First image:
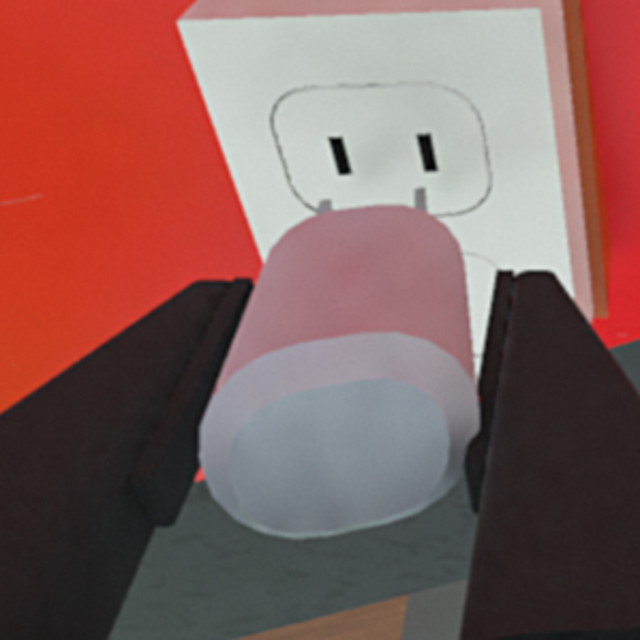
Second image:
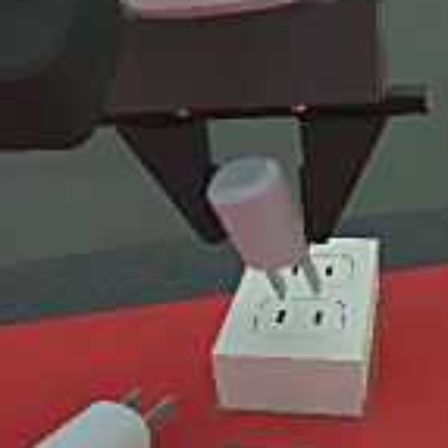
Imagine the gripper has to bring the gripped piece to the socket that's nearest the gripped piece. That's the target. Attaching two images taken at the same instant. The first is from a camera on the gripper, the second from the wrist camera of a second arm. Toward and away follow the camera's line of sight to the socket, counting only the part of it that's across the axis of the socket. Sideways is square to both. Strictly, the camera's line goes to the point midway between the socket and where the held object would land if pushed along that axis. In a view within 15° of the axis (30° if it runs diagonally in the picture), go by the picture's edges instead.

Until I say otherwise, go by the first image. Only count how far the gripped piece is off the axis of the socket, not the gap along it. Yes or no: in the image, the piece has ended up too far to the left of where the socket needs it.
No

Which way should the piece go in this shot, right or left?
It should go left.

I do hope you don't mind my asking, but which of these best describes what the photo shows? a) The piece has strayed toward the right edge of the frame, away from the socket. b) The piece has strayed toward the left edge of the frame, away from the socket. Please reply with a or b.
a

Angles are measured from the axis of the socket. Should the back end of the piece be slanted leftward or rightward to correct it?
It should be slanted leftward.

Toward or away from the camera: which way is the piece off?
Away from the camera

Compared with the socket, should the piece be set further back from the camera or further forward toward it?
Further forward

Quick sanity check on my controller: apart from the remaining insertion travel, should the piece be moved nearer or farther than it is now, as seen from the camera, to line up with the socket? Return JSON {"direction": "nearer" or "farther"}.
{"direction": "nearer"}

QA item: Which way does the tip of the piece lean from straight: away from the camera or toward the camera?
The tip leans 21° away from the camera.

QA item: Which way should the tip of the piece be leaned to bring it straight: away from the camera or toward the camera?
The tip should be leaned 21° toward the camera.
